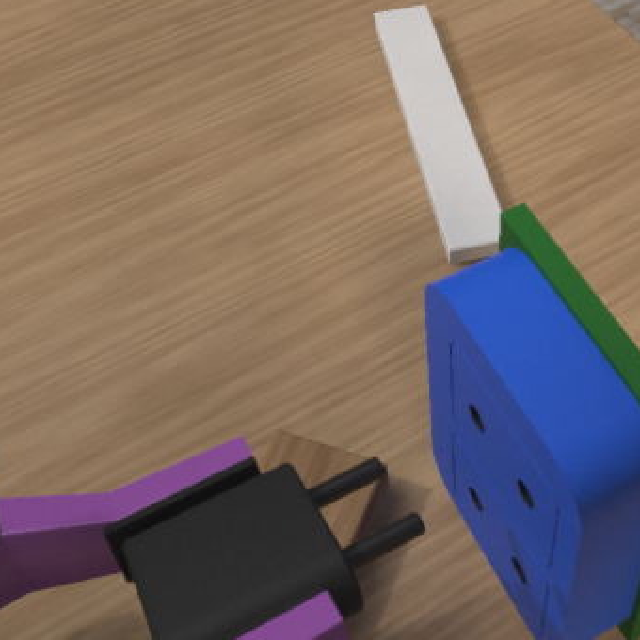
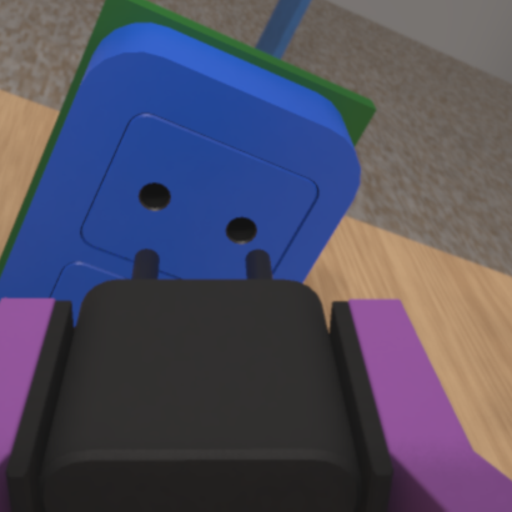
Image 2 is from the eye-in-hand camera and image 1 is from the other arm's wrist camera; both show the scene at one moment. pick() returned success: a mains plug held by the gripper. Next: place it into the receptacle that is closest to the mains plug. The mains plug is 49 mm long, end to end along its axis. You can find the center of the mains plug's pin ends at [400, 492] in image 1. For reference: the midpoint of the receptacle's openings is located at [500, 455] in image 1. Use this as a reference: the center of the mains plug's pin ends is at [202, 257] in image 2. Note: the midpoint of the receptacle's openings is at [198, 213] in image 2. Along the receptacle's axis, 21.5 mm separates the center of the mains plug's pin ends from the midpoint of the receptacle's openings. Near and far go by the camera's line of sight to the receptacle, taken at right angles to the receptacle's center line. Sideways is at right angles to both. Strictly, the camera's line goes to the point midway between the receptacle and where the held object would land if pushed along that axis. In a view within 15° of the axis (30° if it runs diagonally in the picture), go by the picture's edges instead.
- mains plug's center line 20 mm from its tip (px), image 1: [303, 542]
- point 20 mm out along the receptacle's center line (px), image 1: [410, 501]
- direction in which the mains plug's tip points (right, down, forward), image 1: [0.87, -0.37, 0.33]
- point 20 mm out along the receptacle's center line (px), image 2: [197, 272]
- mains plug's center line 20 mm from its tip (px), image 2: [202, 333]
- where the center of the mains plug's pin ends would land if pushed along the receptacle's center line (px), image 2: [202, 196]
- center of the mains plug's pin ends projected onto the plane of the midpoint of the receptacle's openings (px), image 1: [498, 442]
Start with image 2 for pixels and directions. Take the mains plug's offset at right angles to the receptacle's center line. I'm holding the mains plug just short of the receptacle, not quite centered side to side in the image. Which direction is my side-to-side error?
Rightward.
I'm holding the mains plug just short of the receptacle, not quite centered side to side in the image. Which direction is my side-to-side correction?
Leftward.
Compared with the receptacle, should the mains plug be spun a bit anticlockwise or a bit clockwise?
clockwise
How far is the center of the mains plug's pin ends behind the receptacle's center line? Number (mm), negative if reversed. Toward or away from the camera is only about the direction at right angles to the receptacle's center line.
-4.0
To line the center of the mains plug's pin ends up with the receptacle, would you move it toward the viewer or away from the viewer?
away
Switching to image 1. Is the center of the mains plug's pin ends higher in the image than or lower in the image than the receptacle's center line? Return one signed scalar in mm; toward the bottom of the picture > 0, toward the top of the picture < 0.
-2.4
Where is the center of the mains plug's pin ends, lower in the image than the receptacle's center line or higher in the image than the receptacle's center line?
higher
